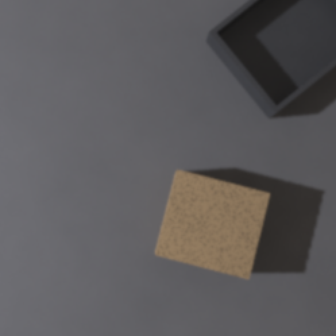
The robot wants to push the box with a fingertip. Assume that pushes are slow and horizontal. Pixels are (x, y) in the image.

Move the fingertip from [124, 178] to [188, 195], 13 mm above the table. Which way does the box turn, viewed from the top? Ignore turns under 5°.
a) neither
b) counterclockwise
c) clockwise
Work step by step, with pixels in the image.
In the image, it goes mostly right.
The center of mass is at [210, 223].
The push's line passes above the center of mass.
Pushing right, above the center of mass, turns it clockwise.
Answer: c
